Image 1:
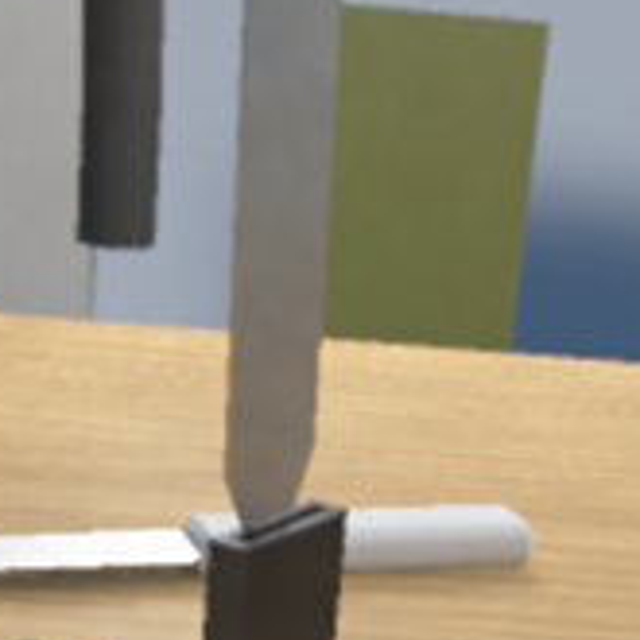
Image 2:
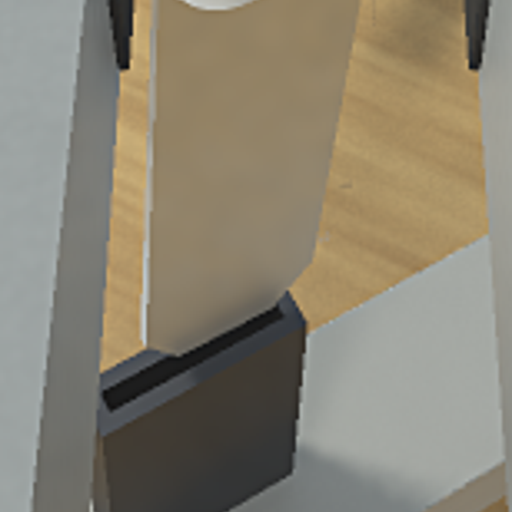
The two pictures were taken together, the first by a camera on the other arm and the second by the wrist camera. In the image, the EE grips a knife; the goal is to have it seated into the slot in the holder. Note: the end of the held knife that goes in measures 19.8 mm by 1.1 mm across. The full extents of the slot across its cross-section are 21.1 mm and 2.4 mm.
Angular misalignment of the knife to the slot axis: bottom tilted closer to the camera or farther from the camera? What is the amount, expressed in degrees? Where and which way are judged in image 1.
Farther, 1°
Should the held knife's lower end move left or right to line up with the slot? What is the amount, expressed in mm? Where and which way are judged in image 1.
Right, 2 mm
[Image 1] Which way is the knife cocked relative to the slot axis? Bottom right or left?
Right
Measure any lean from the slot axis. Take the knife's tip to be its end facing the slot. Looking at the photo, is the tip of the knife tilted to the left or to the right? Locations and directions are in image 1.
To the right.
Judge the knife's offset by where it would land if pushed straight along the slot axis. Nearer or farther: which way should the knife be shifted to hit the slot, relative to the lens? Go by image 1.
Farther
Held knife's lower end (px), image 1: (267,520)
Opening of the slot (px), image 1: (281,523)
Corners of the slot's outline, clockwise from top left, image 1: (228,538), (315,504), (330,508), (244,543)
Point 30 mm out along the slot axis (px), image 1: (300,299)
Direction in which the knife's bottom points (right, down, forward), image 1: [-0.06, 0.95, 0.30]
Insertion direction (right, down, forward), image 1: [-0.09, 0.96, 0.28]
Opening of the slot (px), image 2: (194,354)
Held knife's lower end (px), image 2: (224,329)
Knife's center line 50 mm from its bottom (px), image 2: (251,93)
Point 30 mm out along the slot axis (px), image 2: (192,228)
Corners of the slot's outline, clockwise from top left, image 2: (99,392), (274,298), (285,317), (110,412)
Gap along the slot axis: 1 mm
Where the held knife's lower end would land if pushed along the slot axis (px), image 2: (224,334)
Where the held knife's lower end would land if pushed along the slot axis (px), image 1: (267,529)
